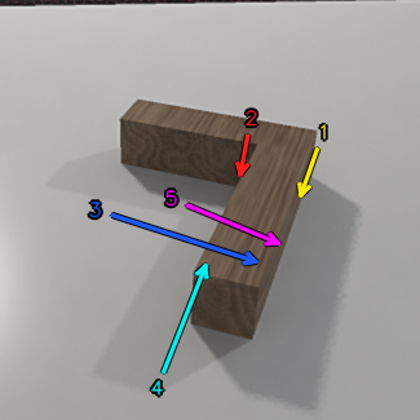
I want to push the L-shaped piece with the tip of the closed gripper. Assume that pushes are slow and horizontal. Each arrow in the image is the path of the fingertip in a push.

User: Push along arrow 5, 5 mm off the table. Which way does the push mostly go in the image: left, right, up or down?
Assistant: right

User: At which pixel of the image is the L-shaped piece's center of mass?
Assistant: (234, 186)

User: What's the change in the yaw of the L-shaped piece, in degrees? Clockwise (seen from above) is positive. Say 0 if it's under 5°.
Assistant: -18
